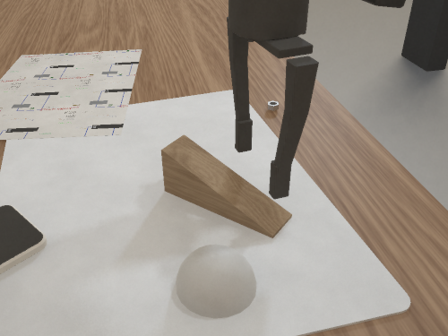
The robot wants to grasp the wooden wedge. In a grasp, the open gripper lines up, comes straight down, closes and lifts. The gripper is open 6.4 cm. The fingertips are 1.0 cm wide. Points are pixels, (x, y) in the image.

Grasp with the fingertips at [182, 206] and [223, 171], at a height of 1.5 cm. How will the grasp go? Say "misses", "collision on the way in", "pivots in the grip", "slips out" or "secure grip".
secure grip
